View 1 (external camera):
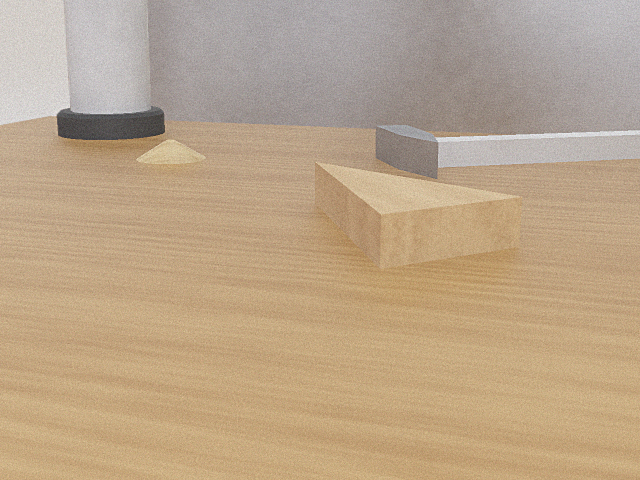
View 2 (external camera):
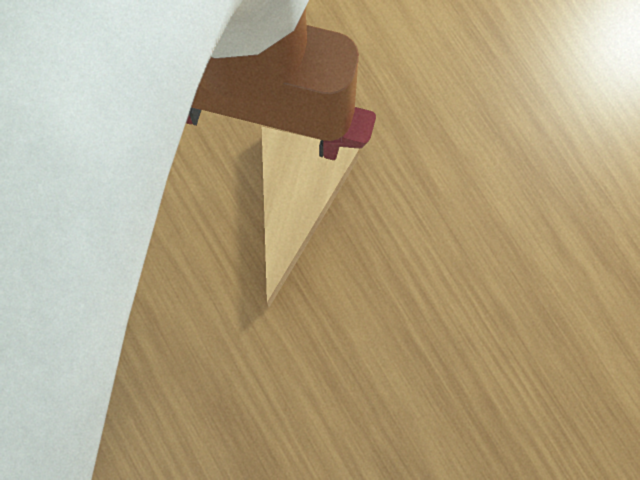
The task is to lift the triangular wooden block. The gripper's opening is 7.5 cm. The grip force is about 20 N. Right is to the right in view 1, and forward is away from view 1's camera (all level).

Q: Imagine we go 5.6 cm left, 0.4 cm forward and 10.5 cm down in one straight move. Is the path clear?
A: Yes.
